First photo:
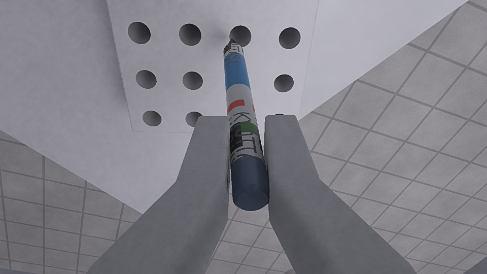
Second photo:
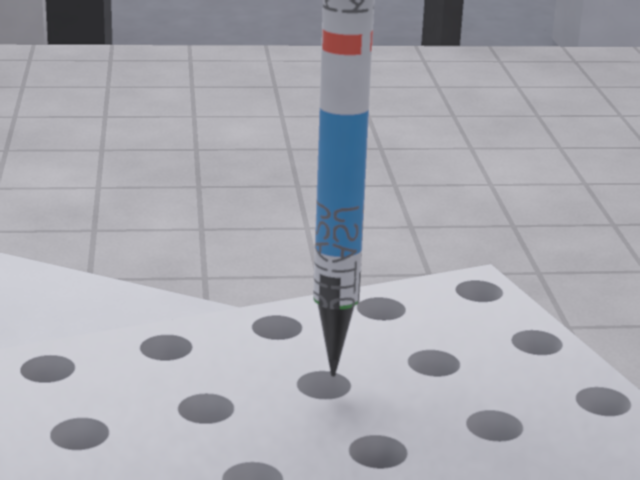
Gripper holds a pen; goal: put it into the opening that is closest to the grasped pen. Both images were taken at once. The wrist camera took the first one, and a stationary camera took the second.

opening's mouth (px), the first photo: [240, 36]
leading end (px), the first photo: [231, 39]
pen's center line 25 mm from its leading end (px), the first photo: [234, 58]
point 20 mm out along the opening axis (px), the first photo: [241, 49]
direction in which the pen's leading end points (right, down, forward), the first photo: [-0.08, -0.61, 0.79]
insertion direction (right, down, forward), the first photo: [-0.03, -0.60, 0.80]
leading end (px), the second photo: [333, 375]
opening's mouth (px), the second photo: [323, 384]
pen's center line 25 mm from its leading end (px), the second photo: [337, 270]
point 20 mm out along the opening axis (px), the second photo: [327, 305]
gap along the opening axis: 5.1 mm
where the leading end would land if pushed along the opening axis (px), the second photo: [332, 395]
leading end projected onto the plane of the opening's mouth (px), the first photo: [231, 36]

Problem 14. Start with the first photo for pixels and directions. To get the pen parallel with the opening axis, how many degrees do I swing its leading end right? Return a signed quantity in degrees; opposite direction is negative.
+3

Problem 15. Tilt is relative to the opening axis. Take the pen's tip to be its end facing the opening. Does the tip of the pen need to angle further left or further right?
Further right

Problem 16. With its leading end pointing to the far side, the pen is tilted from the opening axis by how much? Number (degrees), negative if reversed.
-1

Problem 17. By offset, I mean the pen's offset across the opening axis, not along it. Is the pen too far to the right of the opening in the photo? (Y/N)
N

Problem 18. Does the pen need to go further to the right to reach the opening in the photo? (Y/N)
Y
